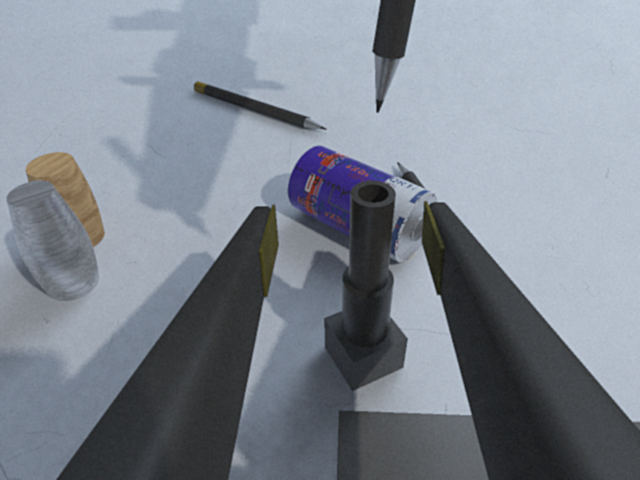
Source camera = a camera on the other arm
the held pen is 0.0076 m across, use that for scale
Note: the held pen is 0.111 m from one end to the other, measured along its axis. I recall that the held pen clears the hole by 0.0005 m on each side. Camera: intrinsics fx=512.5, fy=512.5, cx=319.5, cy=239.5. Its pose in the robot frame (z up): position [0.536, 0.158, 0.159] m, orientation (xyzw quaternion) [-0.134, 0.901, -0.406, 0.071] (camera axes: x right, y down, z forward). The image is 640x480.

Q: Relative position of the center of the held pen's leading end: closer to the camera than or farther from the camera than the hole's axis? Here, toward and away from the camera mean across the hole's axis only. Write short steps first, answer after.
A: Bottom at (377, 112), hole at (373, 193)
Gap along the axis ≈ 23.1 mm
Pushed straight in, it lands at (373, 188)
Its miss has a component of 4.8 px farther from the camera
Scale that way ≈ 2.13 px/mm
Offset = 4.8 / 2.13 = 2.3 mm
=> Farther

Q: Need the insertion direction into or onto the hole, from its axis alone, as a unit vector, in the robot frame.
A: [0.00, 0.00, -1.00]

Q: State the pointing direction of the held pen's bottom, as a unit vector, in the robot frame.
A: [0.10, 0.06, -0.99]

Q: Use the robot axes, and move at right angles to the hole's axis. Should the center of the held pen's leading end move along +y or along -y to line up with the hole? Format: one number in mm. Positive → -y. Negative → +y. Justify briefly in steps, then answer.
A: Move right ≈ 0.1 mm, along [-0.98, -0.19, 0.00]
Move farther from the camera ≈ -2.2 mm, along [0.19, -0.98, 0.00]
y: 0.1 × -0.19 + -2.2 × -0.98 = 2.1 mm
=> -2.1

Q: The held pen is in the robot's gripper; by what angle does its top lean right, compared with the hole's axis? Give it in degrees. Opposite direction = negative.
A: 6

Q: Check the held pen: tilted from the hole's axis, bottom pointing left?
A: Yes

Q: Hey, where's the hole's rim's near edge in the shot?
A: (372, 202)

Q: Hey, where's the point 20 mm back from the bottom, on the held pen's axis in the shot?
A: (392, 29)

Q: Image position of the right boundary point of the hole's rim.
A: (388, 194)

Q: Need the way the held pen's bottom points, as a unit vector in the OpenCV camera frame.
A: [-0.10, 0.76, 0.64]

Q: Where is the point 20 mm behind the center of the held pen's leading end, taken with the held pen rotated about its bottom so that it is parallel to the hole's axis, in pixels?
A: (382, 29)

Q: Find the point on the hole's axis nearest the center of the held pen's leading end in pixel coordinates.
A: (377, 116)
